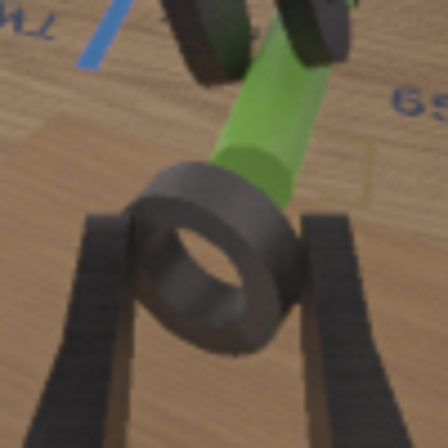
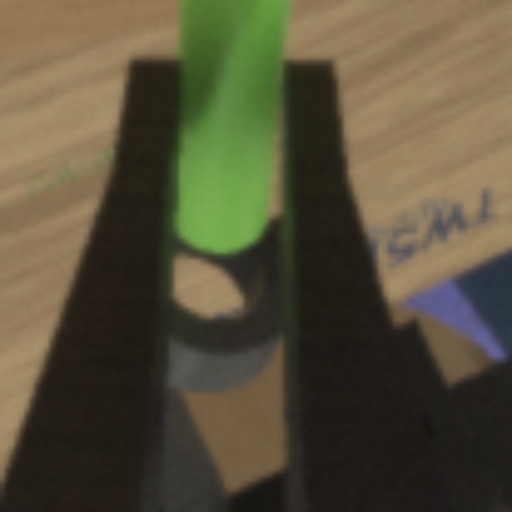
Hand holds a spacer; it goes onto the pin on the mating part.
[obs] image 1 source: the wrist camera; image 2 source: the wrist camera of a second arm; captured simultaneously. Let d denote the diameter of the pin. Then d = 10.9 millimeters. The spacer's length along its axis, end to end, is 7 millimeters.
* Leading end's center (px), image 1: (224,239)
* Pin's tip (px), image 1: (249,181)
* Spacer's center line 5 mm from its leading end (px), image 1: (202,267)
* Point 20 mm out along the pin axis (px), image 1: (205,299)
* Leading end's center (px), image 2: (210,267)
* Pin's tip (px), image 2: (219,208)
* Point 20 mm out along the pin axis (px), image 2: (211,317)
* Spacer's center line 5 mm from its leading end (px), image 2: (197,295)
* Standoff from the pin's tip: 0.010 m
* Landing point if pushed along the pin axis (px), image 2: (215,208)
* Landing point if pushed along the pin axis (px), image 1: (246,182)

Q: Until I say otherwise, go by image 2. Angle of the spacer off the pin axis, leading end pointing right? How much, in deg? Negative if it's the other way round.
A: 15

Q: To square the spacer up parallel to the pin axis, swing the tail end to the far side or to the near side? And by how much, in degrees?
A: 5 degrees to the far side

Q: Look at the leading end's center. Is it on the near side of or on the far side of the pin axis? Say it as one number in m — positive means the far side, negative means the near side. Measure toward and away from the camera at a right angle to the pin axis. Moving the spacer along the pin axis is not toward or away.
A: 0.000

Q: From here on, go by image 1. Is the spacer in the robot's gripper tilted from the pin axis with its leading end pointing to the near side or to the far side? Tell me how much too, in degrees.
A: 6 degrees to the near side

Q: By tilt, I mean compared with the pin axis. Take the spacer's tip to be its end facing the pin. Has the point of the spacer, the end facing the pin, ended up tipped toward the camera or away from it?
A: Toward the camera
